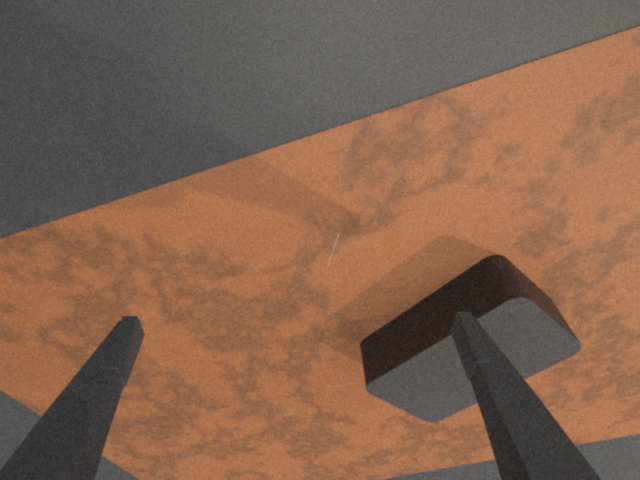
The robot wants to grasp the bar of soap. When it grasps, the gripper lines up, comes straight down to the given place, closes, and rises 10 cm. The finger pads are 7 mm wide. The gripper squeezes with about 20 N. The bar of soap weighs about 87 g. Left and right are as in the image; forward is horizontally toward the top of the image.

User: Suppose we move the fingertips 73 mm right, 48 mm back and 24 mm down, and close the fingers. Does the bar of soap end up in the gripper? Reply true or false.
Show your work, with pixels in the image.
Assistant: Open fingertips: (347, 346) and (570, 343)
Their height above the table: 12 mm
Way in: clear.
The fingers overlap it by 13 mm from their tips.
Width at the pads: 72 mm
Once gripped, the pads press on it about 25° from head-on.
Weight: about 87 g
Center of mass: (461, 346), 1 mm horizontally from the middle of where it's gripped
The pads can hold that.
Answer: true
